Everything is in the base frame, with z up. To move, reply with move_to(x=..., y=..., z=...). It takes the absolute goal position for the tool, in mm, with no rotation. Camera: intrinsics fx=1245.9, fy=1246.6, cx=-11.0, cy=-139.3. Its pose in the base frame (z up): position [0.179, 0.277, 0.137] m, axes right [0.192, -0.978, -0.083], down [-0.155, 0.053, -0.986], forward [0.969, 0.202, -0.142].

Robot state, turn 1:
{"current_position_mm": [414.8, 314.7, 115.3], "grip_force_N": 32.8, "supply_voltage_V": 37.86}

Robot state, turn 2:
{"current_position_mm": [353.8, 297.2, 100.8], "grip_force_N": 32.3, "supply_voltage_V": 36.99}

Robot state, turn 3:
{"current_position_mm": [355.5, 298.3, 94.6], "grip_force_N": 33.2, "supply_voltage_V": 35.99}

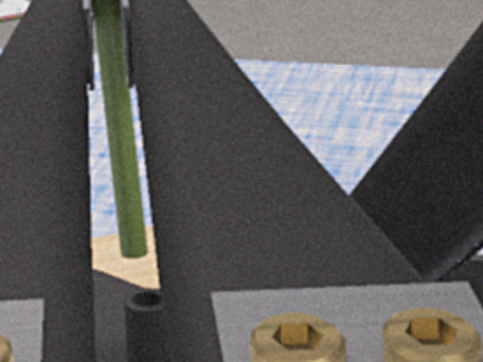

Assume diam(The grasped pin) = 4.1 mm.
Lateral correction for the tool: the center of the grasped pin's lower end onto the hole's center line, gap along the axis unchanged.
move_to(x=355.6, y=296.9, z=94.6)
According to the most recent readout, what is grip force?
33.2 N
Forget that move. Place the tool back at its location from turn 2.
move_to(x=353.8, y=297.2, z=100.8)
